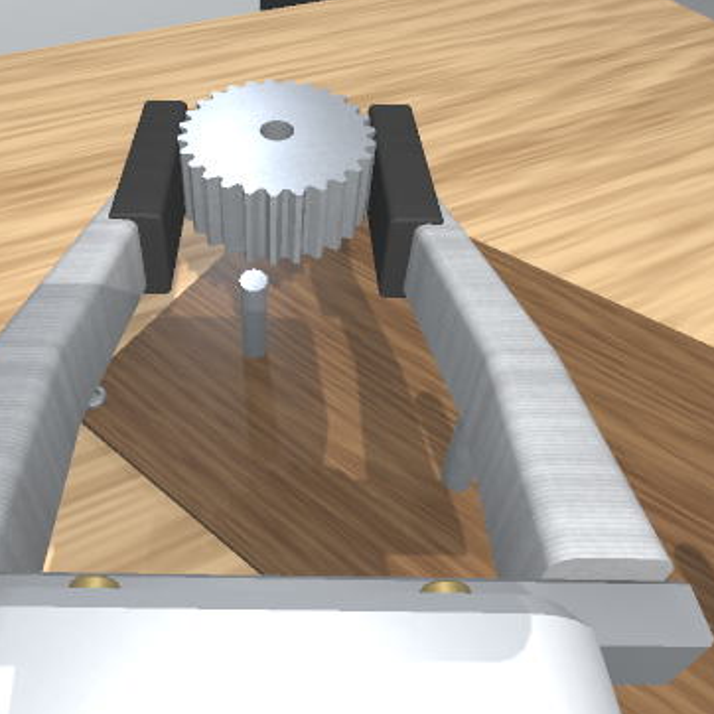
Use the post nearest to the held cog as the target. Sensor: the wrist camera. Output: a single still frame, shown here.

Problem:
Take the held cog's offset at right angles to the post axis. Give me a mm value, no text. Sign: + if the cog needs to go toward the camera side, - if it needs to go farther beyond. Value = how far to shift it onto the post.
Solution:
2.6
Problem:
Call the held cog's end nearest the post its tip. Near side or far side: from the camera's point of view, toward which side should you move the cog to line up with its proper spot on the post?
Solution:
Near side
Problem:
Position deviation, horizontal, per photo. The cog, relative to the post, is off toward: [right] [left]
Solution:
Right
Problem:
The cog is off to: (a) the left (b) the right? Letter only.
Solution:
b
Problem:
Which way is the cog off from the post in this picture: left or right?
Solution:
right
